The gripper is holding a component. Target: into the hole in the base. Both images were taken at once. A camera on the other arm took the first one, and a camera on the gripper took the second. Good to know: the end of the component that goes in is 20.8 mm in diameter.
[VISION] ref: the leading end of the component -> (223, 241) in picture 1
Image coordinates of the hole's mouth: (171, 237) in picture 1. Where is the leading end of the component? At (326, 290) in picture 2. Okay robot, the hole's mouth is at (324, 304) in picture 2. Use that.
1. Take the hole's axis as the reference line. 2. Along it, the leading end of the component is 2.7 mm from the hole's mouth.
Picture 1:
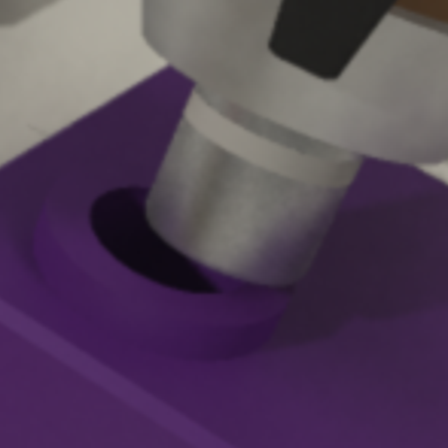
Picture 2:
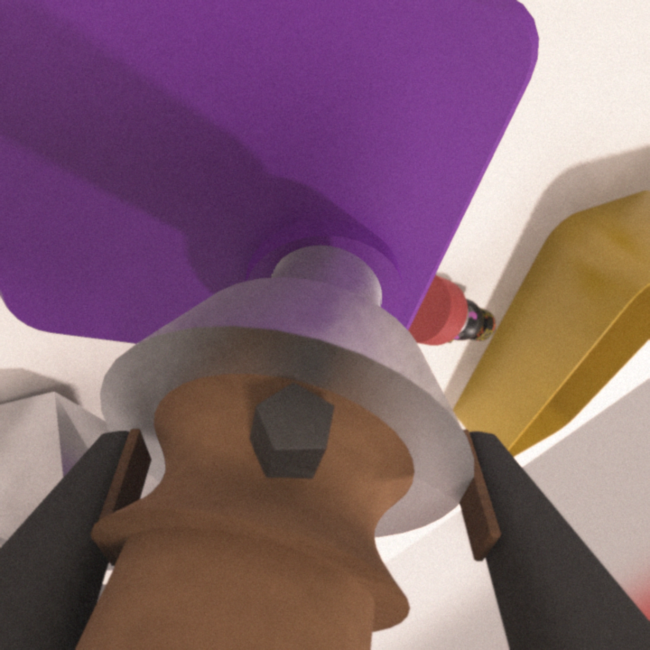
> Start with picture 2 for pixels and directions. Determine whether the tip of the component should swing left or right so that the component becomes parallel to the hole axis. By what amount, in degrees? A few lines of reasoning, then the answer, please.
Tip at (326, 290)
50 mm back along its center line: (249, 580)
If it were straight, that would be at (339, 588)
The difference has a component of 90.1 px left
At about 9.29 px/mm, that's 90.1 / 9.29 = 9.7 mm
Its back end leans asin(9.7 / 50) = 11° that way, so its tip points right
=> Left, 11°

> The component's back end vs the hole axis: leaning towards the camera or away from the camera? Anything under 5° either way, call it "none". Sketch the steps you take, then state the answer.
If it were straight, the component would be seen about 40° from end-on
It's seen about 40° from end-on
Its back end leans 40 - 40 = 0°
=> none

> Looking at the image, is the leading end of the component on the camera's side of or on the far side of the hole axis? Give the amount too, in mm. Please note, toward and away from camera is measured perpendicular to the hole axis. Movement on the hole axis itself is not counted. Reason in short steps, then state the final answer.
Picture 2: tip at (326, 290), hole at (324, 304)
Picture 1: tip at (223, 241), hole at (171, 237)
Let g be the gap along the axis, d the offset away from picture 2's camera, and s the offset to the right in picture 2
s ≈ 0.6 mm
In picture 2 it looks -2.6 mm out along the axis: 0.66 g + 0.75 d = -2.6
In picture 1 it looks 5.8 mm across the axis (right is positive): -1.0 d + 0.01 s = 5.8
Solving: g = 2.6 mm, d = -5.8 mm
=> Camera's side, 5.8 mm

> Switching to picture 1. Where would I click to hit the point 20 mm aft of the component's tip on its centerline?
(291, 92)

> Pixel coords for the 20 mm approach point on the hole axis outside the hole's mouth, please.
(231, 100)

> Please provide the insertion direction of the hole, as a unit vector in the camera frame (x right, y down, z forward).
[-0.29, 0.80, 0.53]

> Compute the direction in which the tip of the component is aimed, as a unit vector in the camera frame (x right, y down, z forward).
[-0.34, 0.87, 0.35]

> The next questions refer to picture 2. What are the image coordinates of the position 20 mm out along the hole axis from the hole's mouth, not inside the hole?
(326, 383)

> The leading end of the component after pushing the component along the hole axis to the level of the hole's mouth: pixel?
(326, 281)

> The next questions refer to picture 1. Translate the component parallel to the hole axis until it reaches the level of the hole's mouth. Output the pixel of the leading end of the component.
(215, 258)

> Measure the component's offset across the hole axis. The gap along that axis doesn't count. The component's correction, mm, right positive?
-5.8 mm

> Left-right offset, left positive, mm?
-5.8 mm
